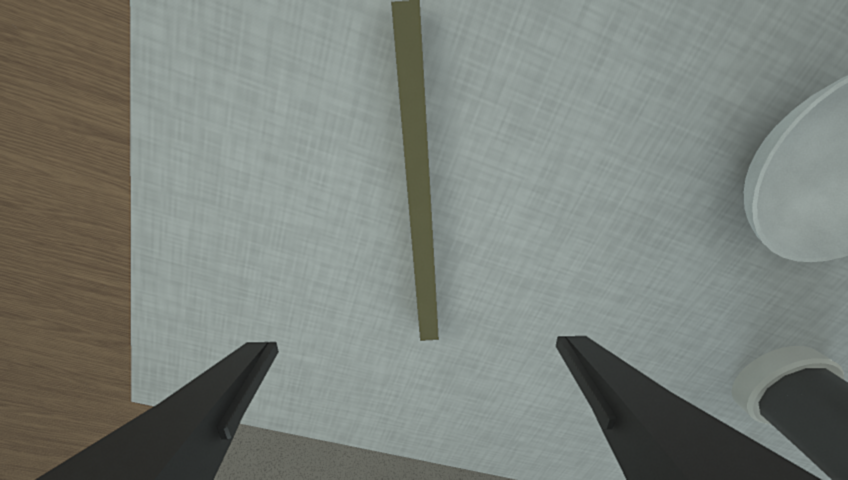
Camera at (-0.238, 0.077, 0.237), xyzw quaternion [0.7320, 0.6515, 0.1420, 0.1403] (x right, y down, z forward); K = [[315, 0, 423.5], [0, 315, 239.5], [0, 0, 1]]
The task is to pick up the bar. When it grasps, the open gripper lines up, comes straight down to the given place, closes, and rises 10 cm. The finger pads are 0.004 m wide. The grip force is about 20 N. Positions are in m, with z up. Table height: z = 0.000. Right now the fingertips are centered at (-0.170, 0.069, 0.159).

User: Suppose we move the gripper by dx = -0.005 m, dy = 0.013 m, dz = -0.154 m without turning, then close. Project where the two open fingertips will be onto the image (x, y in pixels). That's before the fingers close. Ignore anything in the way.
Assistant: (375, 195) and (490, 194)

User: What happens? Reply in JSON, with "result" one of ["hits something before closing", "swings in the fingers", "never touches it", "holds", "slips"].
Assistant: {"result": "holds"}
